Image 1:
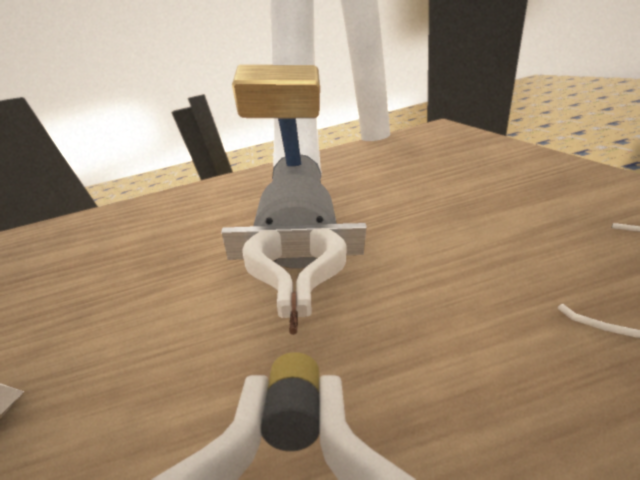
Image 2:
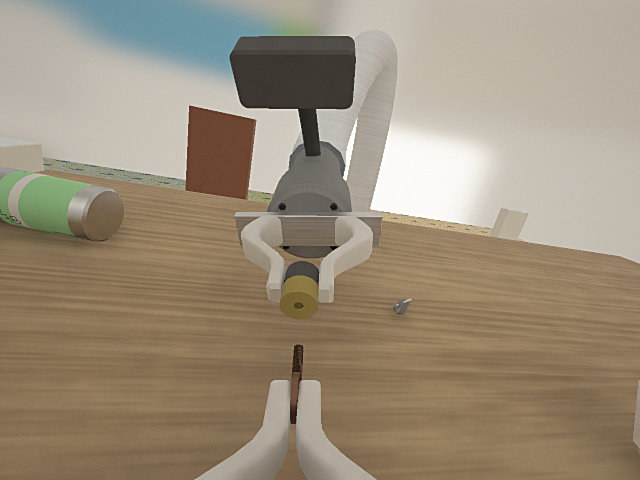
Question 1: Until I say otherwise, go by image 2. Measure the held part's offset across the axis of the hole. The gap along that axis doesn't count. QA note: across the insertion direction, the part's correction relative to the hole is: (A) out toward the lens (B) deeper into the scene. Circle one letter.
B
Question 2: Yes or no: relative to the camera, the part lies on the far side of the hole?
No
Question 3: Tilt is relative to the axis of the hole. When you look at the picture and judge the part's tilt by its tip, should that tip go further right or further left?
The tip should go further right.
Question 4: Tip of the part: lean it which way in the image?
Right
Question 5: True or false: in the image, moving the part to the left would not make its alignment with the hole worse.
True
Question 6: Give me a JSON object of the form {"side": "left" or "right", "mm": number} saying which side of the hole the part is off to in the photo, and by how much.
{"side": "right", "mm": 2.2}
